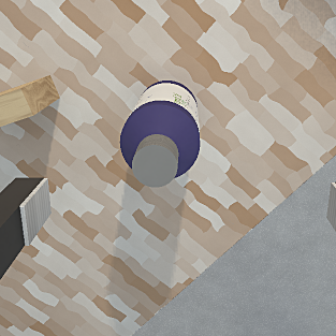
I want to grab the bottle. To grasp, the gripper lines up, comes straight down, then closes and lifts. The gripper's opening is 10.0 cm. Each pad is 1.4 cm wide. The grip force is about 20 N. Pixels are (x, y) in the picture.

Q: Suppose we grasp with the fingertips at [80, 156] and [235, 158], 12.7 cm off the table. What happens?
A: It's held firmly, and lifts cleanly.
